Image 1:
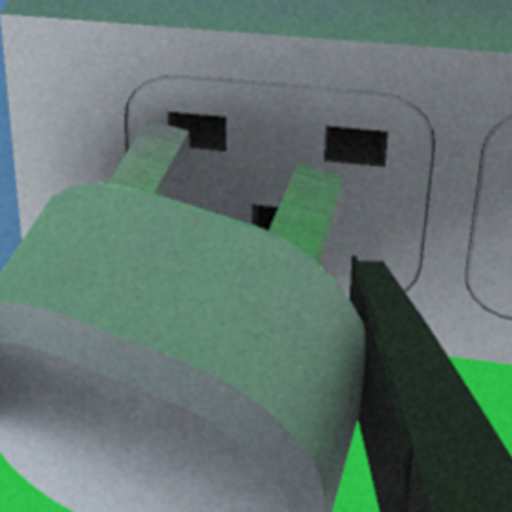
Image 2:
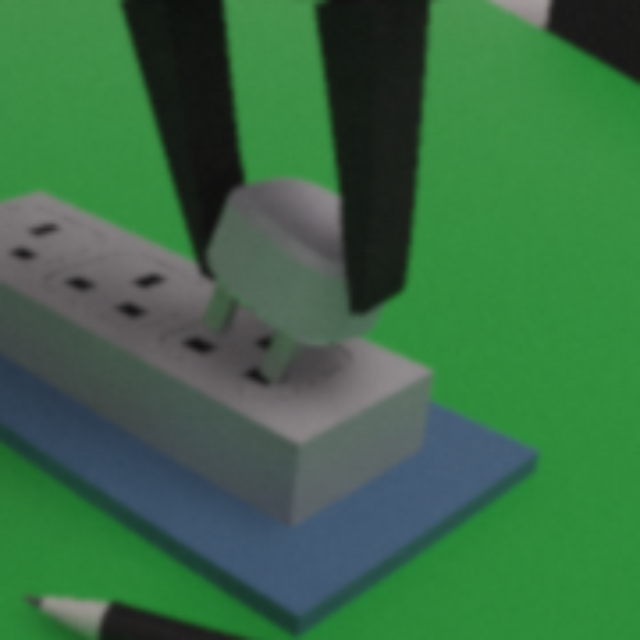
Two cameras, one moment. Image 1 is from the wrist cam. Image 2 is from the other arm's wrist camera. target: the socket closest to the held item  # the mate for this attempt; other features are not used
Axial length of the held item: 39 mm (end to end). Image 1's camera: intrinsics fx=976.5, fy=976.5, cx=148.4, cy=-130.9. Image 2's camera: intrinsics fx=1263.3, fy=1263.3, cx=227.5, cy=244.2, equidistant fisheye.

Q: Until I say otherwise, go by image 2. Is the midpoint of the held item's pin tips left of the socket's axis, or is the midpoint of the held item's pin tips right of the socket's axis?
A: Right

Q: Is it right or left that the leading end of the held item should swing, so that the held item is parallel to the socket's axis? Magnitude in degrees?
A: Right, 16°

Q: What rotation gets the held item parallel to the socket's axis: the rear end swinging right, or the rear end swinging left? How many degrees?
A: Left, 16°

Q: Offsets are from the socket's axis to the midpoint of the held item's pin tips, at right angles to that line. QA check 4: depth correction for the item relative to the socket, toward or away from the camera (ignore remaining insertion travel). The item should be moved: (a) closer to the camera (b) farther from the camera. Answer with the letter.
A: b

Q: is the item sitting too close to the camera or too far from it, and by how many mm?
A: too close to the camera, 2.5 mm

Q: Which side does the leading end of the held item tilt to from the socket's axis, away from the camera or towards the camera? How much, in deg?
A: Away, 4°

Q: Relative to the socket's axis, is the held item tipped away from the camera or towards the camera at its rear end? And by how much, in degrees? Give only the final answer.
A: Towards, 4°

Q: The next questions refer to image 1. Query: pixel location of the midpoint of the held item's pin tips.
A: (244, 202)

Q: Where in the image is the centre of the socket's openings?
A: (273, 192)

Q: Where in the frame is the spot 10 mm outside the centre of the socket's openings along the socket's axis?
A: (268, 243)

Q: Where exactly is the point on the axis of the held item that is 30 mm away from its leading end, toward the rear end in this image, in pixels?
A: (157, 391)

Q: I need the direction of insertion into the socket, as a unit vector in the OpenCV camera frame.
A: [0.18, -0.38, 0.91]

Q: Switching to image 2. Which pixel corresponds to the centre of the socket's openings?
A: (254, 349)

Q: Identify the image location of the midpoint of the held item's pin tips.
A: (266, 346)

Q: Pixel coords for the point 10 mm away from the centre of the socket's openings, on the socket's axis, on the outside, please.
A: (257, 315)

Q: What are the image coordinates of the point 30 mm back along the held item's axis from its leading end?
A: (308, 250)

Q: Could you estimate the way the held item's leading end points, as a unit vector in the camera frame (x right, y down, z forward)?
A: [-0.33, 0.83, 0.44]

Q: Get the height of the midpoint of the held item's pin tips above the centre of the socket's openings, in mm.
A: 2.6 mm

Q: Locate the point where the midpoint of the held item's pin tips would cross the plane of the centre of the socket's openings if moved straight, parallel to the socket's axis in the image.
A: (265, 355)

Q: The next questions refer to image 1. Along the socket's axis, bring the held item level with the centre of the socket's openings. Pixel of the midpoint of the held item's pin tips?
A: (246, 190)

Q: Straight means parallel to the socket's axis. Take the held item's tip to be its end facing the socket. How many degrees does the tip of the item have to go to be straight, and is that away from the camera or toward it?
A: 9°, away from the camera

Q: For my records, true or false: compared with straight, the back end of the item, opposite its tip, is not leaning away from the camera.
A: False

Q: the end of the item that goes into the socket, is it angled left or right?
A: right
